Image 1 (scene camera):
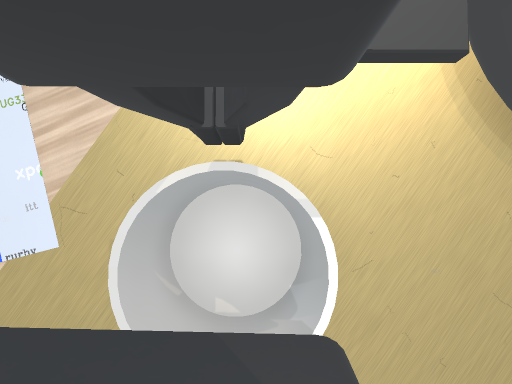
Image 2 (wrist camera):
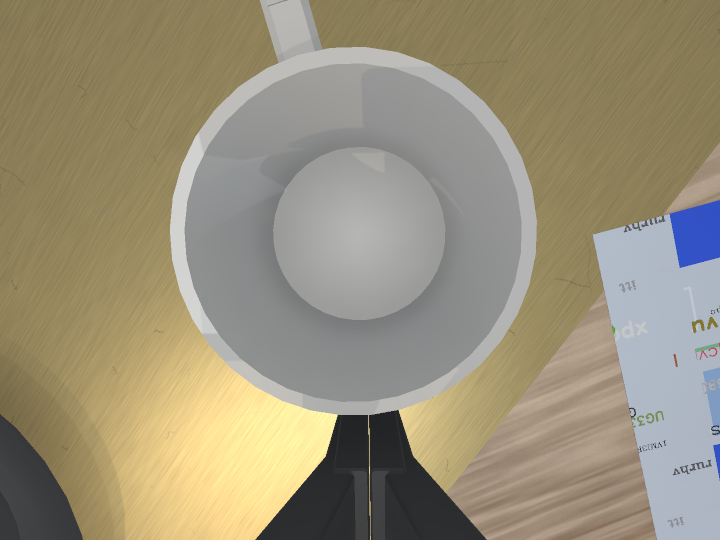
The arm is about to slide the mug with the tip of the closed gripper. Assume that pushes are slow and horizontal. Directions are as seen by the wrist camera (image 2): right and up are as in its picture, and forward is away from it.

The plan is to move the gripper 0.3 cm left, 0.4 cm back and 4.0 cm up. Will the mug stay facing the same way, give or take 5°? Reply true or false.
true

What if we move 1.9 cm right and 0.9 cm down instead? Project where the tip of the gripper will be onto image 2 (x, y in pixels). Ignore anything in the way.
(422, 459)

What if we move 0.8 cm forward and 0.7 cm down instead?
(368, 441)

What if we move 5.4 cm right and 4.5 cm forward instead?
(481, 390)

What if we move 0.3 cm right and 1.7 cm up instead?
(376, 383)

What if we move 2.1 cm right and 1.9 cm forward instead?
(419, 411)

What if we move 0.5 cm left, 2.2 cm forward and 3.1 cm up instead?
(355, 331)

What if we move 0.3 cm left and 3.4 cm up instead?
(360, 334)
